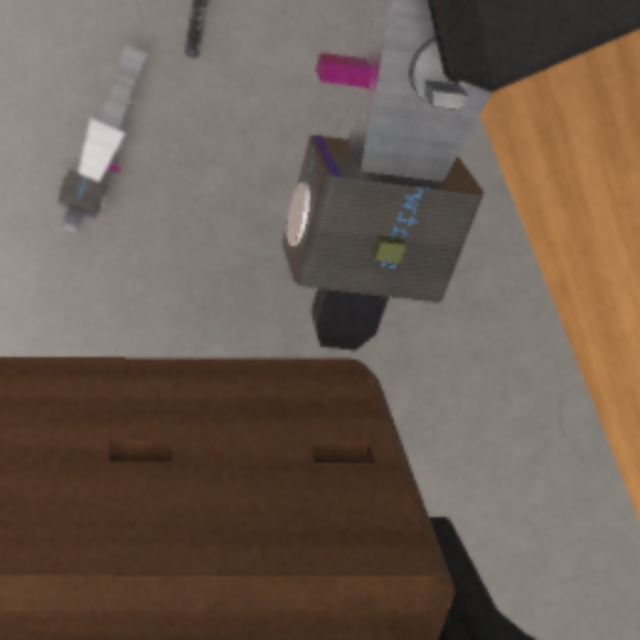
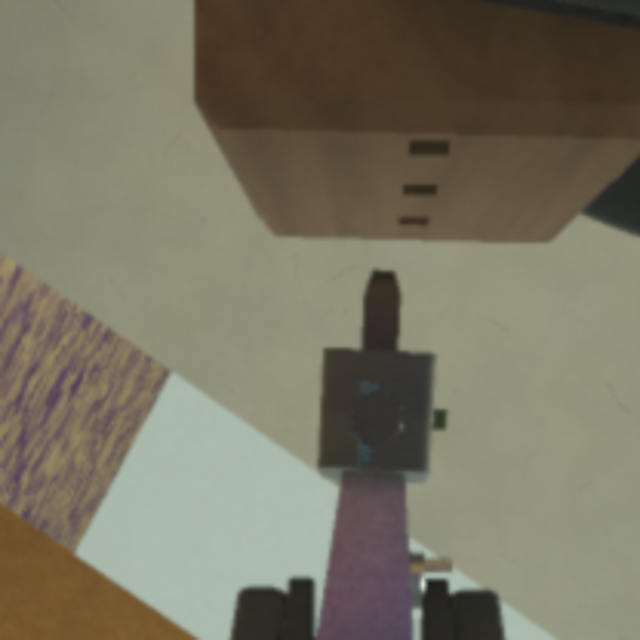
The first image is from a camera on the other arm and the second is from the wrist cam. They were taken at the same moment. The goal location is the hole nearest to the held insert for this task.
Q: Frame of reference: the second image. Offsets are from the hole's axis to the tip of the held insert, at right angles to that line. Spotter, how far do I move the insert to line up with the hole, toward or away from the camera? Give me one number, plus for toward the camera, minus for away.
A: +1.6 mm

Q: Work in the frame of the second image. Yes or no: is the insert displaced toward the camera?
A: No

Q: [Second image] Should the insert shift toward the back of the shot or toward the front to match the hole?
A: Toward the front

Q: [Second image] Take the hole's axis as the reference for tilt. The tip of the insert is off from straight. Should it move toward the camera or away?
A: toward

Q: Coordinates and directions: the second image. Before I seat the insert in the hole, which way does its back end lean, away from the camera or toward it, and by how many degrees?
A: Toward the camera, by 6.8 degrees.

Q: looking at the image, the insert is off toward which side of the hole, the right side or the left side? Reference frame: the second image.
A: the left side
